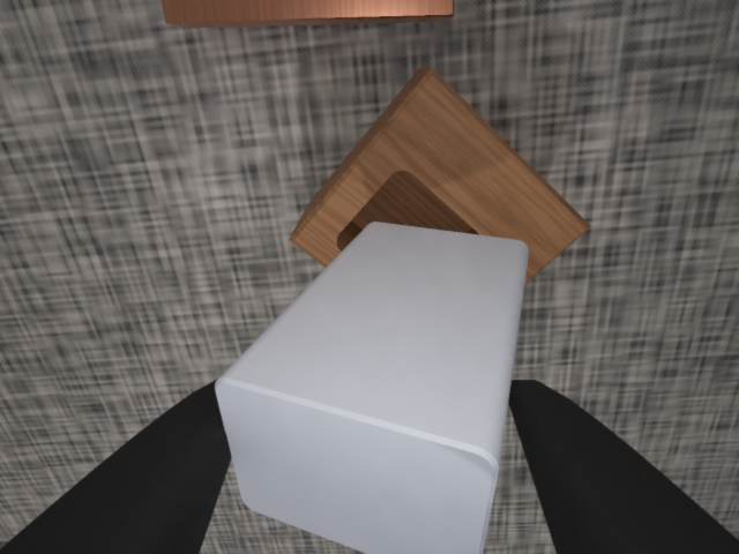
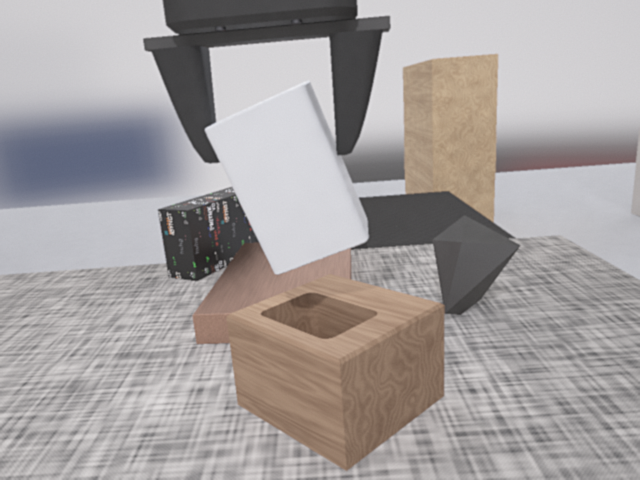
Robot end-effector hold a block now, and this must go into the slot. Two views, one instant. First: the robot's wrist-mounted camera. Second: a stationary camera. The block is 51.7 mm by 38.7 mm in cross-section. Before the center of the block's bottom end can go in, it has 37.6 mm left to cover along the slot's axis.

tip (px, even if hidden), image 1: (439, 283)
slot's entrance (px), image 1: (416, 248)
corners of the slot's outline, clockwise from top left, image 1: (401, 163), (501, 254), (429, 321), (330, 243)
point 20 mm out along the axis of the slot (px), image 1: (419, 268)
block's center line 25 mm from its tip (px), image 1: (420, 324)
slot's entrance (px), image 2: (317, 313)
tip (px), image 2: (322, 246)
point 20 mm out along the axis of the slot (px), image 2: (315, 279)
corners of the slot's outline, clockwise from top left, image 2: (256, 313), (310, 291), (382, 312), (326, 341)
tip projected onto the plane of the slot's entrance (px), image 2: (327, 311)
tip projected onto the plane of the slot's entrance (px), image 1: (429, 242)
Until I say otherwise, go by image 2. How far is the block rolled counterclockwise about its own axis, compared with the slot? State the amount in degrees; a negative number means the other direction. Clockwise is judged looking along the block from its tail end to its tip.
41
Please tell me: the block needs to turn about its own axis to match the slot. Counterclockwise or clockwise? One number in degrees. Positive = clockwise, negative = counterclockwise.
41
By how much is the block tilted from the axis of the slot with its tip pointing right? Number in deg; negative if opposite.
19
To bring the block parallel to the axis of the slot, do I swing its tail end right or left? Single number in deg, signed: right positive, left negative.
19
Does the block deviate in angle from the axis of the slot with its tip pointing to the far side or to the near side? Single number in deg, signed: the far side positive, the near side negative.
2
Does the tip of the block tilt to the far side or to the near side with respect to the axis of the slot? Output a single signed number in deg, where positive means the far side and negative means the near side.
2
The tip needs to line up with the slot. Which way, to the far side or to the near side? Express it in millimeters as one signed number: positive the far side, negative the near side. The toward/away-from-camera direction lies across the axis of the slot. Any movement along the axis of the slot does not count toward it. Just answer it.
-2.1
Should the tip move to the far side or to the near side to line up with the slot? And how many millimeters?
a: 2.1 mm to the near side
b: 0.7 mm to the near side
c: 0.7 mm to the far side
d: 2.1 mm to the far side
a
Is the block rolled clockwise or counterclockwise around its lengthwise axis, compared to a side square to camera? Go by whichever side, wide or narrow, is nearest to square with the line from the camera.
clockwise
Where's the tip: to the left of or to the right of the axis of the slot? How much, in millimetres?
5.4 mm right
